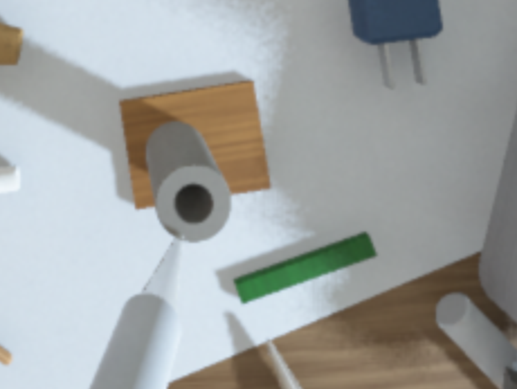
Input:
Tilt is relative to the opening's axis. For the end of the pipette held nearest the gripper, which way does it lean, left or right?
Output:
left
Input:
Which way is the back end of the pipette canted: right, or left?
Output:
It's canted left.
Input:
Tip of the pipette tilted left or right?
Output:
Right
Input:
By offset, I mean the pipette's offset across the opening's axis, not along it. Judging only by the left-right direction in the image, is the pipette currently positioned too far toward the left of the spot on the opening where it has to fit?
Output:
Yes
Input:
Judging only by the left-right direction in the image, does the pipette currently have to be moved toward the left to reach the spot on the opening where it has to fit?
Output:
No
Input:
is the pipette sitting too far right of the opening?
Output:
no
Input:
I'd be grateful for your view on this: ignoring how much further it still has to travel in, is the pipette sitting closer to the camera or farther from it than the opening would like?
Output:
farther
